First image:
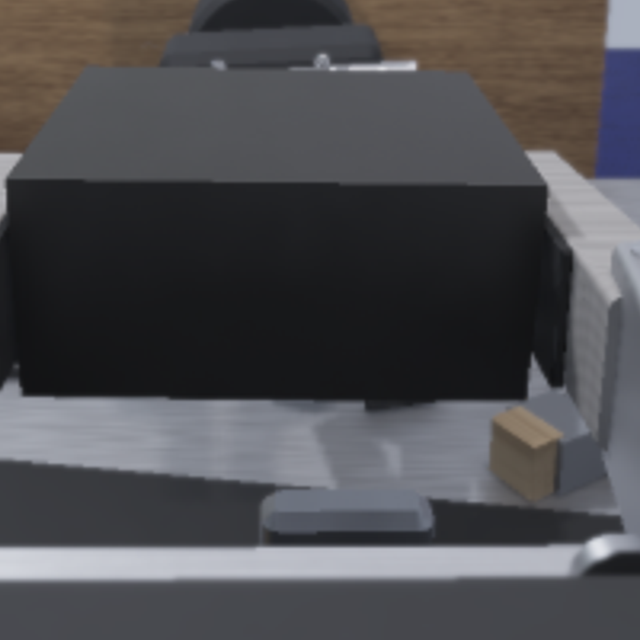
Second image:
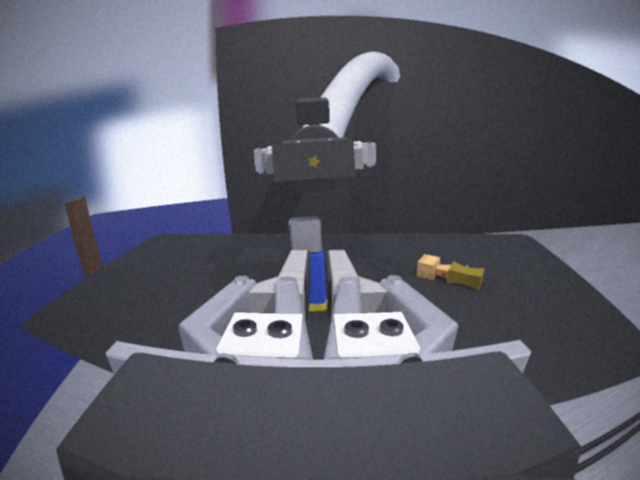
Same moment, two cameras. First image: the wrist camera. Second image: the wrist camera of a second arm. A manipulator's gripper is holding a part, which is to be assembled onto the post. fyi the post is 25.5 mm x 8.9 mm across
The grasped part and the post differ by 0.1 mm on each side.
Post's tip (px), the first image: (346, 500)
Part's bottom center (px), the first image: (273, 373)
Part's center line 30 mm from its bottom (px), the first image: (276, 174)
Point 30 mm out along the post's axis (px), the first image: (350, 316)
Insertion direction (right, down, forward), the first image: [0.00, 0.97, 0.26]
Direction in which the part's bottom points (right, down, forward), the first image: [-0.02, 0.95, 0.30]
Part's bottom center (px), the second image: (316, 189)
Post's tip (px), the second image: (304, 218)
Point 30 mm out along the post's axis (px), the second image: (302, 181)
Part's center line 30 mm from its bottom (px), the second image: (313, 152)
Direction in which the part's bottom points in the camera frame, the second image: [0.07, 0.95, 0.31]
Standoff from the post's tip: 2.2 cm
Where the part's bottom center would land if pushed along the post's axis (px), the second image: (317, 216)
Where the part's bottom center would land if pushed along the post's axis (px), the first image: (273, 509)
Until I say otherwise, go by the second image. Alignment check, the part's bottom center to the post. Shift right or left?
Left
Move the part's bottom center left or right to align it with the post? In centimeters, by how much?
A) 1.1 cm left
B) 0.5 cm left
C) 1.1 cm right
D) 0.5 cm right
A
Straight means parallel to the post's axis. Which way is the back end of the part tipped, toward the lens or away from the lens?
Away from the lens
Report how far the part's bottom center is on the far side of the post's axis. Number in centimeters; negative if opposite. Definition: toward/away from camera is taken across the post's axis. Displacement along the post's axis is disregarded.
0.2
